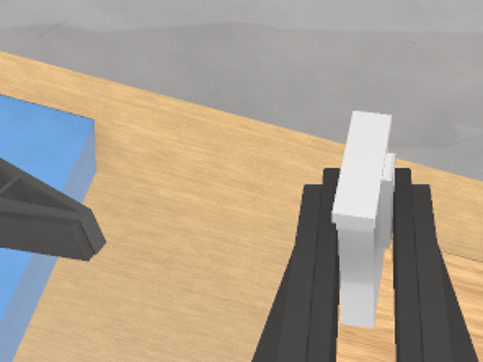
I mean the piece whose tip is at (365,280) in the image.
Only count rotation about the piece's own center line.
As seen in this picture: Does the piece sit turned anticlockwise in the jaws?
No
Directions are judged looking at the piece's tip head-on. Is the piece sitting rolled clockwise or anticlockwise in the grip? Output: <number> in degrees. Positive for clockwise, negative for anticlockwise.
-8
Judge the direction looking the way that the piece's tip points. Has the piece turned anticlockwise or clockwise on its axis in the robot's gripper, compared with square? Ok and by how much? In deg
8° clockwise
